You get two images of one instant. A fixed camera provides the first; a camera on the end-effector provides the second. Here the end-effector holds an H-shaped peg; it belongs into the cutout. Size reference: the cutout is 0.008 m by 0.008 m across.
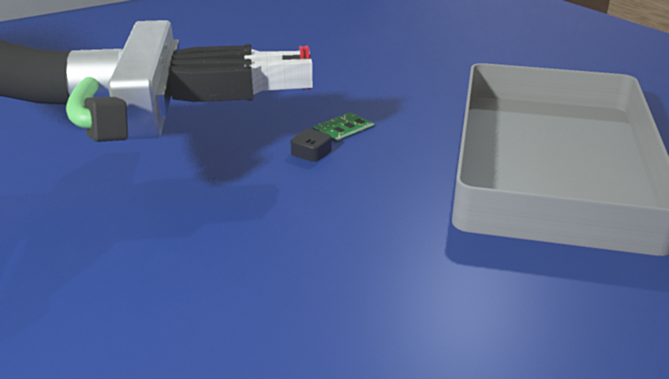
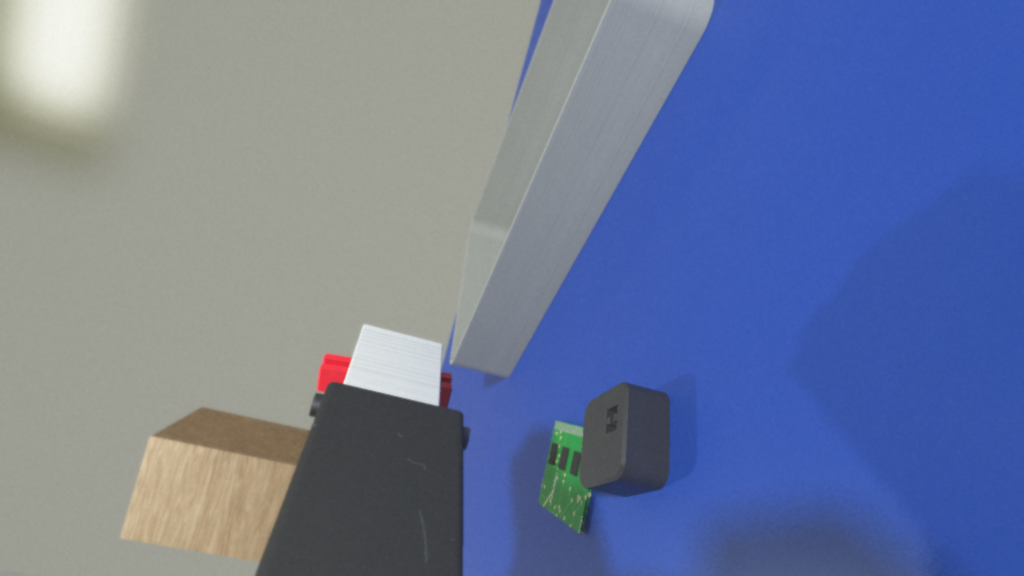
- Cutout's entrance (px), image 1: [311, 141]
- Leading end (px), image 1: [306, 88]
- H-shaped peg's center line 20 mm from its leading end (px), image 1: [305, 66]
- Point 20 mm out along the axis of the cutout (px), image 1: [310, 121]
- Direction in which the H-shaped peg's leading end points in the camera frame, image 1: [0.03, 0.89, 0.46]
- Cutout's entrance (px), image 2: [610, 418]
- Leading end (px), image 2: [449, 391]
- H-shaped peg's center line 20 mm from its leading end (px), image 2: [381, 381]
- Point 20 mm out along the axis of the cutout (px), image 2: [551, 404]
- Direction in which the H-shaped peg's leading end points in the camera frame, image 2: [0.97, 0.18, 0.18]
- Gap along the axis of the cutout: 51.8 mm
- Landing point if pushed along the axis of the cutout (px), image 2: [609, 430]
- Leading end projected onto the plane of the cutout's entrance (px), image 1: [307, 140]

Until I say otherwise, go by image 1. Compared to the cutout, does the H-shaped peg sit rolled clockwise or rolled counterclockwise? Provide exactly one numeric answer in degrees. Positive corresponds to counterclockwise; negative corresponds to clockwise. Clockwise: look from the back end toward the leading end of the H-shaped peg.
38

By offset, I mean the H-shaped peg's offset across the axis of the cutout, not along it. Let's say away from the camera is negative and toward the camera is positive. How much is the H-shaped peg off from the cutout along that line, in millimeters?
-2.1 mm

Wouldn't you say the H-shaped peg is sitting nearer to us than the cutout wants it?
No

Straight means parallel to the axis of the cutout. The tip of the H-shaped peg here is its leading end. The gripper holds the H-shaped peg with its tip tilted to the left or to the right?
The tip is tilted to the right.

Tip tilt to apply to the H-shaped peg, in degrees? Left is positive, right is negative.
+2°

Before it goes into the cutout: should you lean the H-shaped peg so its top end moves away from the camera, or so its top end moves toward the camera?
toward

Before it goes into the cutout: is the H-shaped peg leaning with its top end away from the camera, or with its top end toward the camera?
away

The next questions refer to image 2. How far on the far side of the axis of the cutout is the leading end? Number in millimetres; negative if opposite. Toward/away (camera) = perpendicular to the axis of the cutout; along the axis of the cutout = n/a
-1.1
